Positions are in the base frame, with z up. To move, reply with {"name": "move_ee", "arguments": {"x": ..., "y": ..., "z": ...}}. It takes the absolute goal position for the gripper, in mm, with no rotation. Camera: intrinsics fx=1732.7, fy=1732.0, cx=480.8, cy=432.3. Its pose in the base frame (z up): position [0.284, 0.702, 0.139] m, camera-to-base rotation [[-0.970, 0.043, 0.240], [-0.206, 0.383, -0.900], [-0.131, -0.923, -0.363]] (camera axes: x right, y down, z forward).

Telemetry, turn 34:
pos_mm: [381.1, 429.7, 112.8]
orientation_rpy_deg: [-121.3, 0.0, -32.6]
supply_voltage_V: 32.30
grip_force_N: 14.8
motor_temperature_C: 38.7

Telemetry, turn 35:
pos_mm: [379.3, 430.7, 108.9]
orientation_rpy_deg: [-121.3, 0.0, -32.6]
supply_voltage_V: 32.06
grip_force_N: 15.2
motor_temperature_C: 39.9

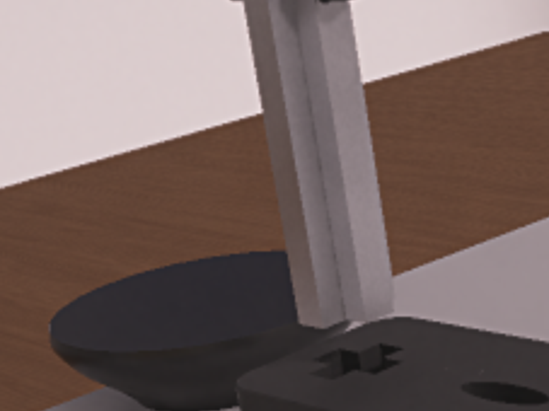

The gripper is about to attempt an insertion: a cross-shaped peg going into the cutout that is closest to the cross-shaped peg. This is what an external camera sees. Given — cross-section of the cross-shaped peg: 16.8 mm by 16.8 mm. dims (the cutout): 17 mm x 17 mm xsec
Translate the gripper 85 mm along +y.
{"name": "move_ee", "arguments": {"x": 379.3, "y": 515.7, "z": 108.9}}

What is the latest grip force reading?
15.2 N
